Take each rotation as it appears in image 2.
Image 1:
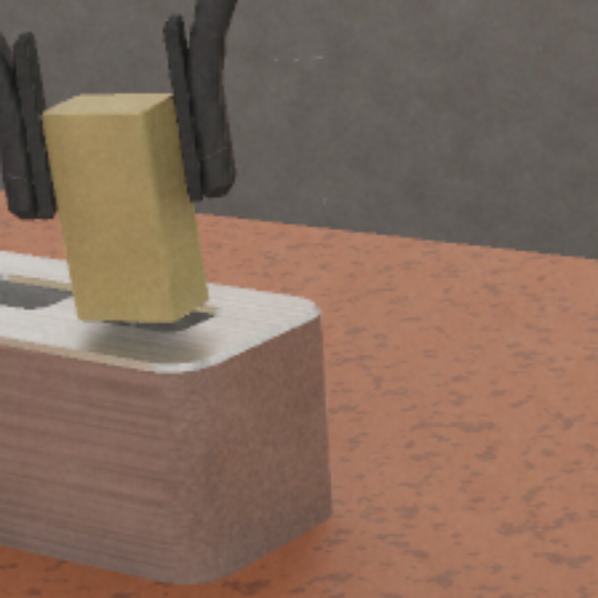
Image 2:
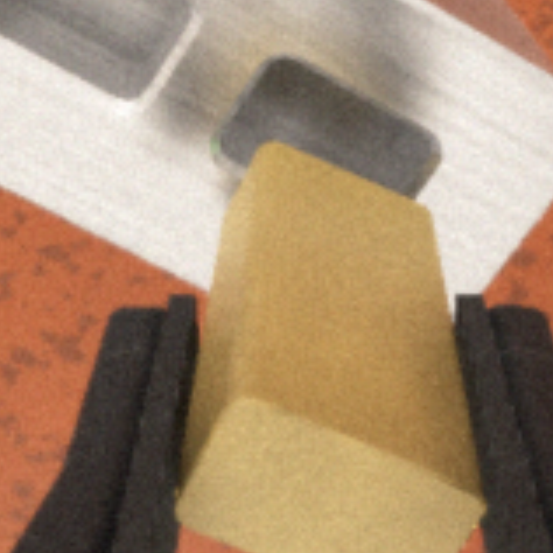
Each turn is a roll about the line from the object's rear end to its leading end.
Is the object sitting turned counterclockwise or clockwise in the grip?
Clockwise
